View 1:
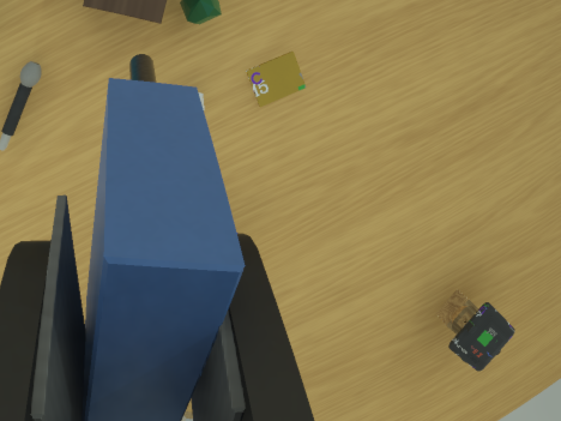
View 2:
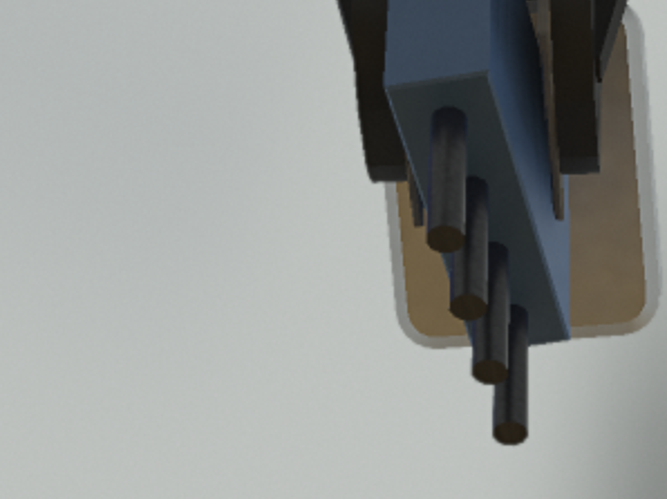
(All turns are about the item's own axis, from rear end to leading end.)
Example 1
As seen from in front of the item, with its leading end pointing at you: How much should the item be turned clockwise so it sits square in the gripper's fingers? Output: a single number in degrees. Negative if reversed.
8.5

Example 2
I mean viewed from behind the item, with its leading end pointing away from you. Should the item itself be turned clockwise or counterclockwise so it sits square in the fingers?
Counterclockwise

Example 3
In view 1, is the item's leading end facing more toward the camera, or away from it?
Away

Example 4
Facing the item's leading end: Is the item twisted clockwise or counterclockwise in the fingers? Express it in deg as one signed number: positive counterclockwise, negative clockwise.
8.5
